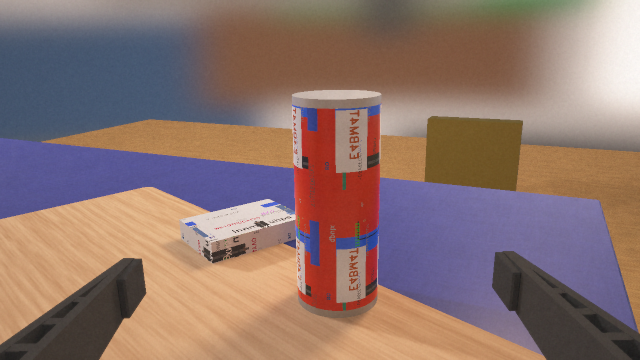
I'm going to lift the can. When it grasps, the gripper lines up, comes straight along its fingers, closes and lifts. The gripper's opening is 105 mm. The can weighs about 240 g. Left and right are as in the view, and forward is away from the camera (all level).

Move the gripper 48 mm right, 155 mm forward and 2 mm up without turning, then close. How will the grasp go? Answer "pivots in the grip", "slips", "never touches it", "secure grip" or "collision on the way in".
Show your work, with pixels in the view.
Open fingertips: (312, 152) and (485, 149)
Their height above the table: 100 mm
Way in: a finger hits the can at (311, 168).
Answer: collision on the way in
